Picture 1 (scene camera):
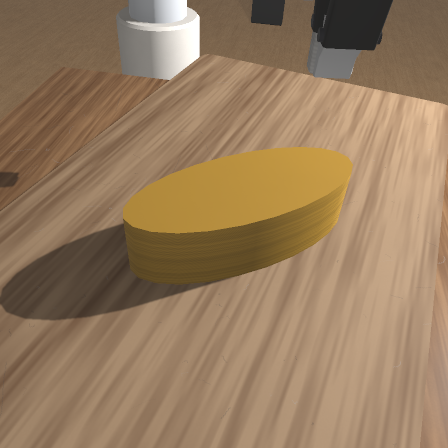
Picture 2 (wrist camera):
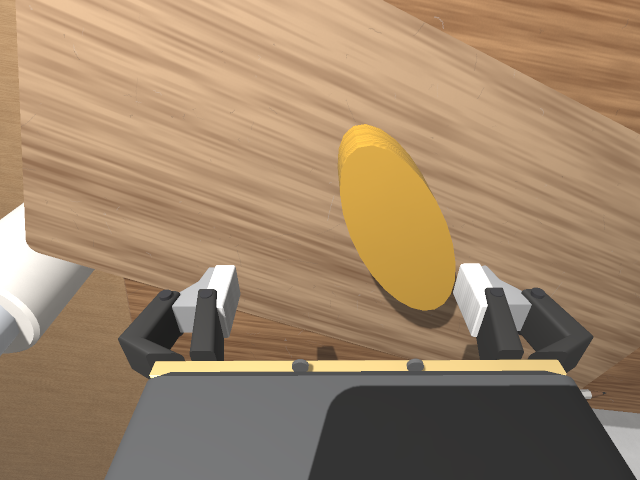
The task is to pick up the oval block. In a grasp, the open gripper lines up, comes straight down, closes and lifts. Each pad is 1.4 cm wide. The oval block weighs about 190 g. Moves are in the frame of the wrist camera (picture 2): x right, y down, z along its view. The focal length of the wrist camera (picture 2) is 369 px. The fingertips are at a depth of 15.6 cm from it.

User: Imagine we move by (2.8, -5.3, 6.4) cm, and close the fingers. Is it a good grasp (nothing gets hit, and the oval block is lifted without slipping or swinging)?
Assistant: Yes

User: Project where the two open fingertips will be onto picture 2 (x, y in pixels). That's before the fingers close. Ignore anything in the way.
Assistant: (309, 179) and (463, 178)

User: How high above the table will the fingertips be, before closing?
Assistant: 2.0 cm

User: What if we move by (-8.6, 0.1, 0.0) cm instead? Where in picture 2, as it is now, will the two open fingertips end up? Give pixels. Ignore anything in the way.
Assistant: (36, 283) and (252, 282)

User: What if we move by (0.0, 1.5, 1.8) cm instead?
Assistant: (246, 307) and (442, 306)

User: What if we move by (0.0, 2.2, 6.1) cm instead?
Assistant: (261, 305) and (417, 304)

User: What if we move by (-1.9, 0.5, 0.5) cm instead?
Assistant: (197, 290) and (407, 289)
